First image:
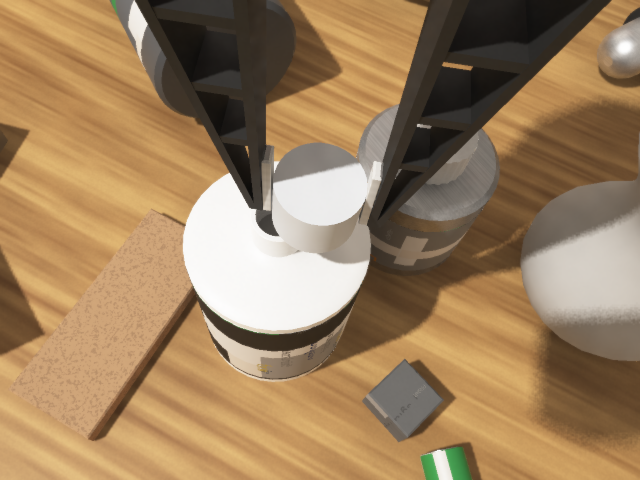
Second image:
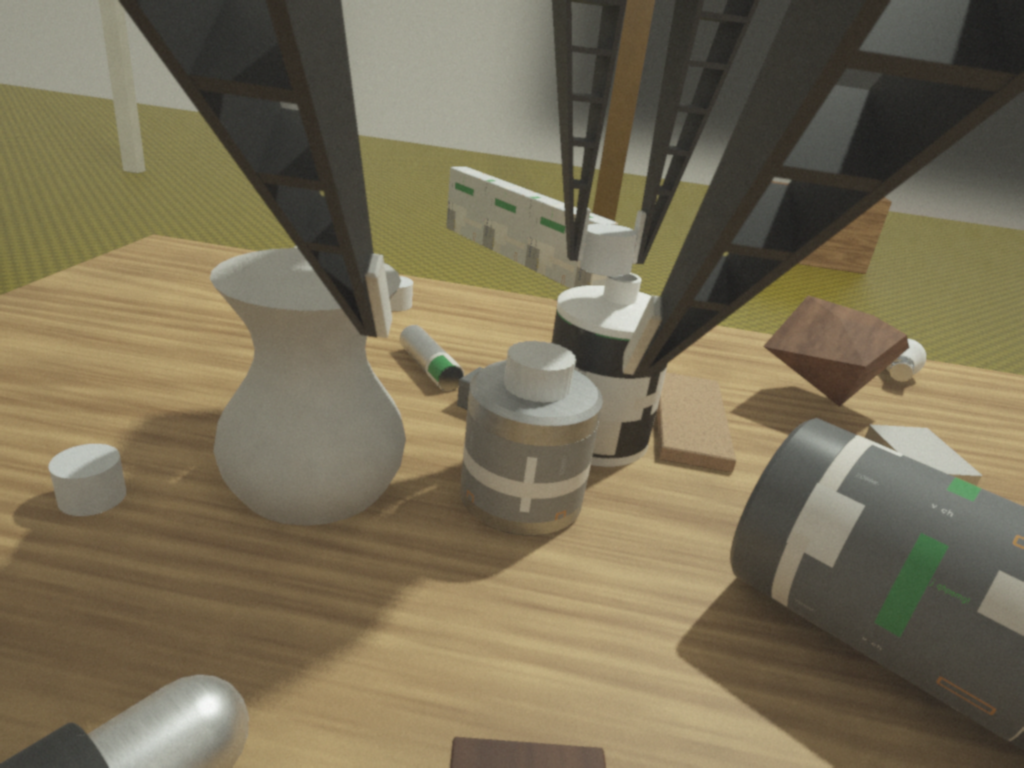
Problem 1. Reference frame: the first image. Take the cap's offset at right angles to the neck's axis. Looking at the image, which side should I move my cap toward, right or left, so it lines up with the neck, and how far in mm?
Left, 9 mm
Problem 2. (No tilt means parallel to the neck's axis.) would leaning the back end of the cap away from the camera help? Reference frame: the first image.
yes
